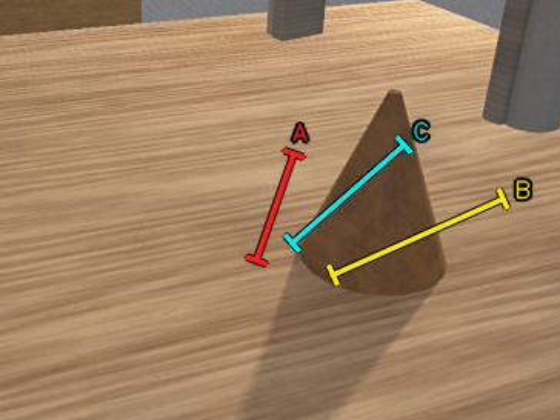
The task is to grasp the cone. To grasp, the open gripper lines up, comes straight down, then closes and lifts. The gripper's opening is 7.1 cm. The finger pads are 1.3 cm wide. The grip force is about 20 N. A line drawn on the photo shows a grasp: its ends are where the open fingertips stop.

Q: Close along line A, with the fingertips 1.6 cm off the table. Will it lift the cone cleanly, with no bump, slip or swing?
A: No
